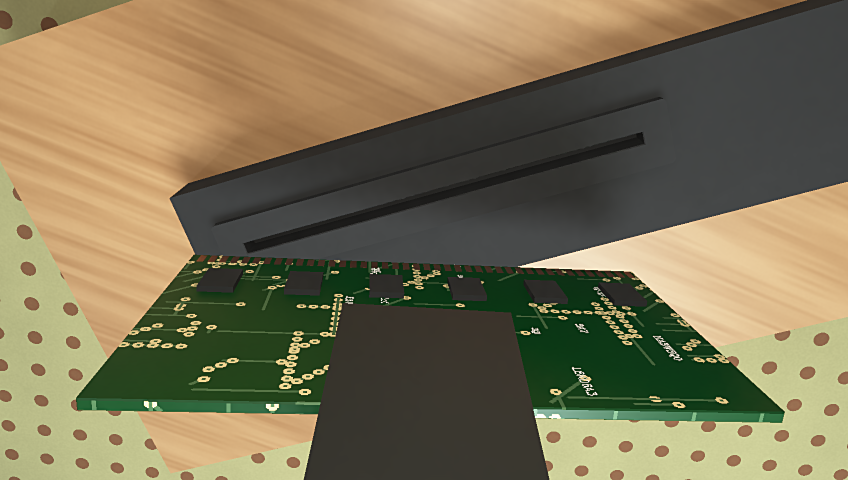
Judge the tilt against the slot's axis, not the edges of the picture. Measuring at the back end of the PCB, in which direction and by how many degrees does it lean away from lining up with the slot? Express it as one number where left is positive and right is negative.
-6°

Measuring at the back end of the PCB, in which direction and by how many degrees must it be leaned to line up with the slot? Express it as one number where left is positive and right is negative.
+6°

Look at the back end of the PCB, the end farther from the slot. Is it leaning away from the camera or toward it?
Toward it

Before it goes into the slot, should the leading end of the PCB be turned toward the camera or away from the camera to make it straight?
toward

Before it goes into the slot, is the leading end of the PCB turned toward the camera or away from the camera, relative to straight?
away

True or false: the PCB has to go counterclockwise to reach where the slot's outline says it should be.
True.

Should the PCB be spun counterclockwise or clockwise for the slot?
Counterclockwise

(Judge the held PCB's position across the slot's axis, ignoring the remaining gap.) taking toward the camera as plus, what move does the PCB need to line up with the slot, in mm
+10.4 mm

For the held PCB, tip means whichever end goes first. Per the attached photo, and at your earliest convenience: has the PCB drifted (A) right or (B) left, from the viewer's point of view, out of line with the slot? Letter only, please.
B
